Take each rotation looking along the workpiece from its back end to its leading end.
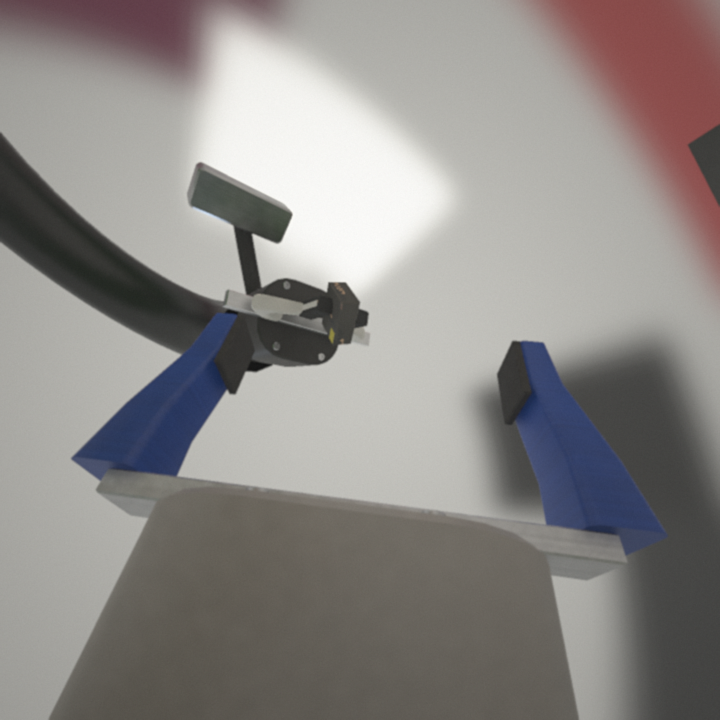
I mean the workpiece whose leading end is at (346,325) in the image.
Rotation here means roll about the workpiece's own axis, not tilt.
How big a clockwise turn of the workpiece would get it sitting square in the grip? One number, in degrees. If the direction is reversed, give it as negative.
-20
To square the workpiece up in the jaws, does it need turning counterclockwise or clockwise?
Counterclockwise
